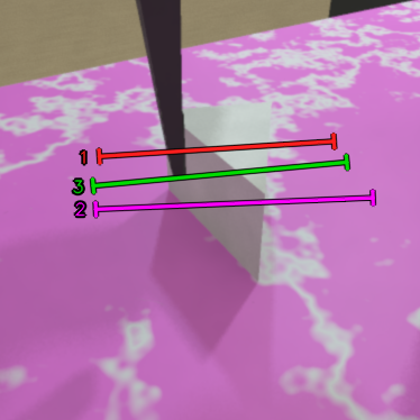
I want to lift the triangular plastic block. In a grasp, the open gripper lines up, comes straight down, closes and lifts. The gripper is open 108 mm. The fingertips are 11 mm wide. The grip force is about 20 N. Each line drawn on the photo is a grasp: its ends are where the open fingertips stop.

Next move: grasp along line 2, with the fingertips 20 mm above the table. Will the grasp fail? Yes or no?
No
